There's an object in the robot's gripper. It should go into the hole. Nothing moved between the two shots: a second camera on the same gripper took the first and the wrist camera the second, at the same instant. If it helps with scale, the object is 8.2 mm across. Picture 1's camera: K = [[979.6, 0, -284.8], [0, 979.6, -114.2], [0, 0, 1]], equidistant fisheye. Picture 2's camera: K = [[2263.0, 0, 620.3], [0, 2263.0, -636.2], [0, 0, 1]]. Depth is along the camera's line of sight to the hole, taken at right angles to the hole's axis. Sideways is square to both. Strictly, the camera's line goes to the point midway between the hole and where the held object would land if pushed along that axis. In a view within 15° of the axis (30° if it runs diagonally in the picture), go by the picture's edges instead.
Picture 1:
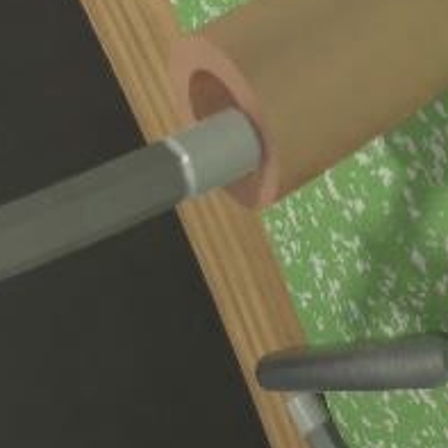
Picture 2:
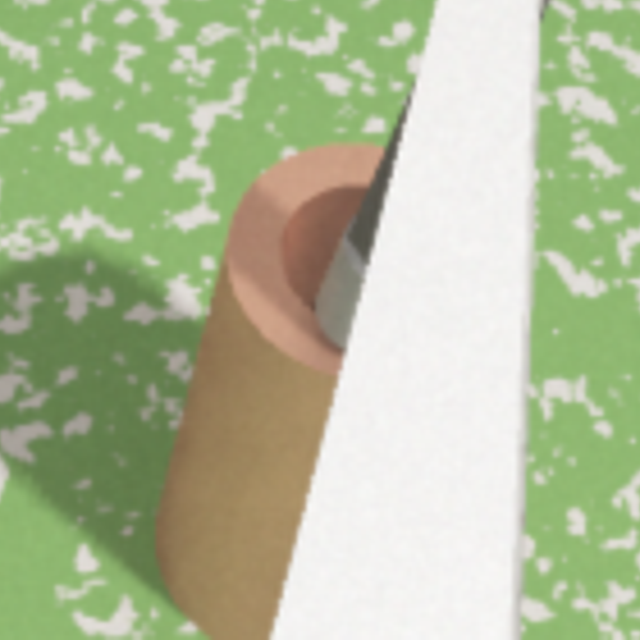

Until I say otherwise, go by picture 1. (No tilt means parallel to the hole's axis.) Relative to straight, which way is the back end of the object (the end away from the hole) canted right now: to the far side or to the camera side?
Camera side

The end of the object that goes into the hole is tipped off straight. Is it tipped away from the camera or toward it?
away

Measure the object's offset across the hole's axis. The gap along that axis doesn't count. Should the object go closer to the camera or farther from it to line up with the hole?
Farther

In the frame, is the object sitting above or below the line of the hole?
Below

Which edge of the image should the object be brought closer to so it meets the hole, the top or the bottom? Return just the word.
top

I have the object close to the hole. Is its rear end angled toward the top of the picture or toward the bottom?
Top

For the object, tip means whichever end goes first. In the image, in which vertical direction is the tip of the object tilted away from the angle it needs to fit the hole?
Down
